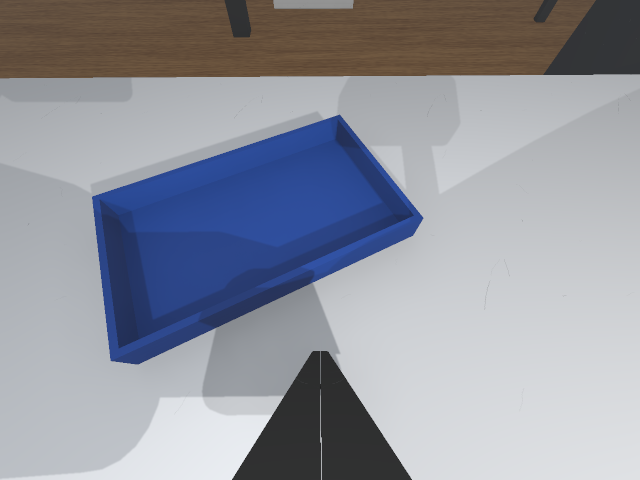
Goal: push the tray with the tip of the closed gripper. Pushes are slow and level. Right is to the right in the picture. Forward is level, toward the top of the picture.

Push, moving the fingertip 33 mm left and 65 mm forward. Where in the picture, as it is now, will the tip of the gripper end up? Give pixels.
[266, 239]

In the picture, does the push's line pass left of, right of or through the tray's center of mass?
Through it

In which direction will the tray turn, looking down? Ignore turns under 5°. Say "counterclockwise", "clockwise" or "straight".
straight

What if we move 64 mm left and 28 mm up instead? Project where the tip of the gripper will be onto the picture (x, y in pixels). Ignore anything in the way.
[162, 346]
